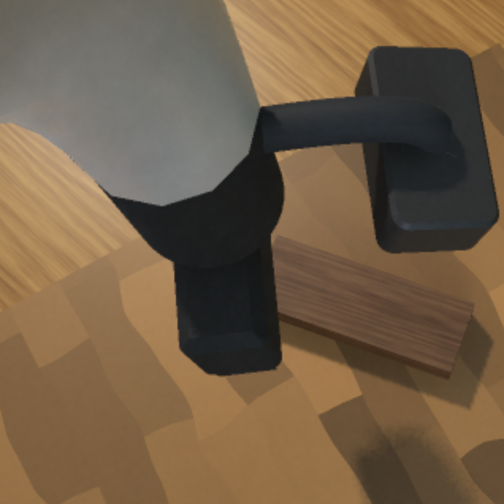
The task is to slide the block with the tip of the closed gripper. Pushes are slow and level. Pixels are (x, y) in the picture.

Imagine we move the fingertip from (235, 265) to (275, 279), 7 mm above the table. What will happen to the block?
It slides along with almost no turn.
